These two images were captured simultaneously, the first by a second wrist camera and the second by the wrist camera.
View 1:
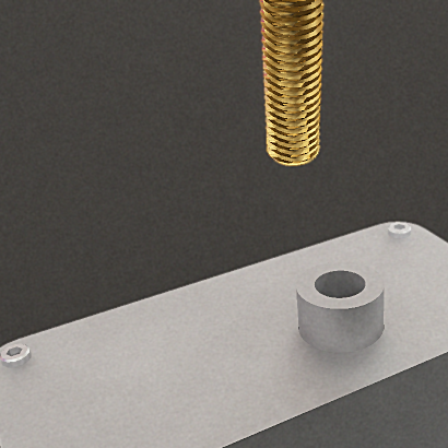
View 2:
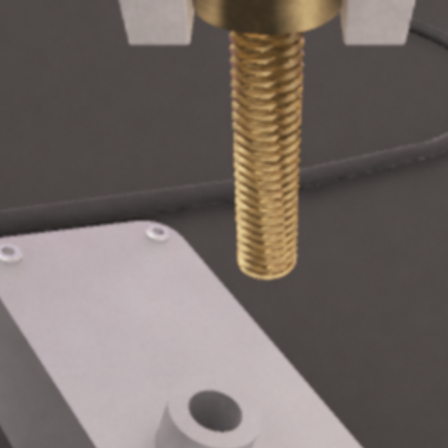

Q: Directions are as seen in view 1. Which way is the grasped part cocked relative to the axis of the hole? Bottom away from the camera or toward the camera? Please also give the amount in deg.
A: away, 19 degrees
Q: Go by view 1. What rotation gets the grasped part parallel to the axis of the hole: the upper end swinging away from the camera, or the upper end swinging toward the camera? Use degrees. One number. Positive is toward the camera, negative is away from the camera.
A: -19
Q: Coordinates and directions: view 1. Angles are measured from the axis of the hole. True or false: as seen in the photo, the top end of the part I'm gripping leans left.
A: False
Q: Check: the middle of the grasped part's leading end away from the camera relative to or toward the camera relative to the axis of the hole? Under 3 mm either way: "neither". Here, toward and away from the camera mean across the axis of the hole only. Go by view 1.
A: neither
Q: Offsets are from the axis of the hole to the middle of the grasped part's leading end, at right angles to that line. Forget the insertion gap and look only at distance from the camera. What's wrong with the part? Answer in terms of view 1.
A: Too far from the camera.
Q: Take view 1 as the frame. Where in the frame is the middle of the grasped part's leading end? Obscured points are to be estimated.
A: (293, 149)
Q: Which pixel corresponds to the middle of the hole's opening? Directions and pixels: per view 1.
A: (339, 283)
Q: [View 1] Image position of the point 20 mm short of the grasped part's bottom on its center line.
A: (292, 28)
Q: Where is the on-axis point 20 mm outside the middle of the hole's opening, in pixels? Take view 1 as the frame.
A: (337, 171)
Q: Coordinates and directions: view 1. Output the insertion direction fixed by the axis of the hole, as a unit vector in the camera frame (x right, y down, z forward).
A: [0.05, 0.86, 0.51]
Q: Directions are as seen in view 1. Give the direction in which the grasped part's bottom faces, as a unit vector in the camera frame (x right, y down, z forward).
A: [0.00, 0.65, 0.76]
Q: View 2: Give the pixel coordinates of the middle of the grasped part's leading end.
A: (267, 261)
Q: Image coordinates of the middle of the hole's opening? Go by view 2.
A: (215, 410)
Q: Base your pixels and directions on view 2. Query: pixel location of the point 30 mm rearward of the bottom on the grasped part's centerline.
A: (267, 39)
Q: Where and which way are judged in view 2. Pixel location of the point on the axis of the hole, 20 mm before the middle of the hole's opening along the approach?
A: (256, 309)
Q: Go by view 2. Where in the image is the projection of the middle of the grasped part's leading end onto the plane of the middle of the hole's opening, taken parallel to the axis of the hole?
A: (220, 380)
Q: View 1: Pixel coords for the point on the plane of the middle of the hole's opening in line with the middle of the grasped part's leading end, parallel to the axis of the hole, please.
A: (300, 281)
